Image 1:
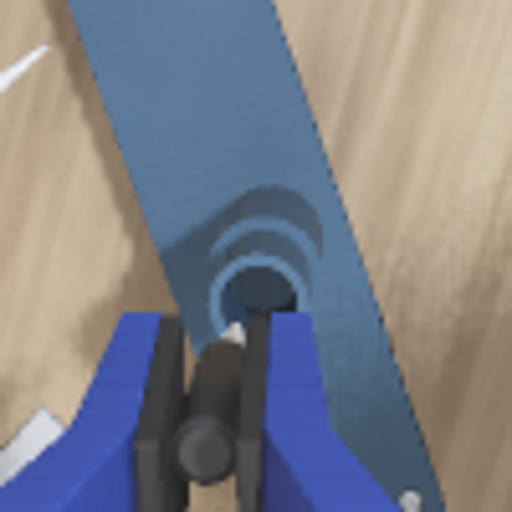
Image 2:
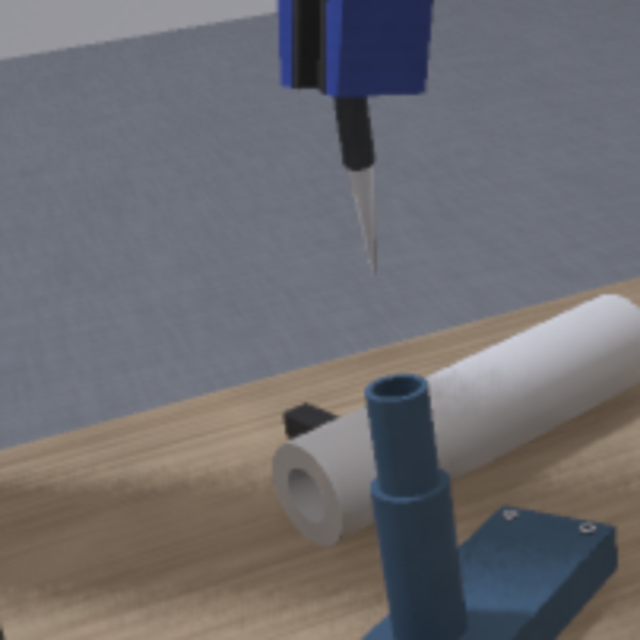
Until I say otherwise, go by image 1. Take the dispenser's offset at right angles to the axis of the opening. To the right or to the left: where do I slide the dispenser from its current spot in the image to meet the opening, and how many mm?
To the right, 1.8 mm

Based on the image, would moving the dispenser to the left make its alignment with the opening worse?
Yes

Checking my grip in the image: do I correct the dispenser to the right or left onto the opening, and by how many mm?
Right, 1.8 mm

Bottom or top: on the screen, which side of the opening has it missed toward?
top

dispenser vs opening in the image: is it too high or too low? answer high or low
high
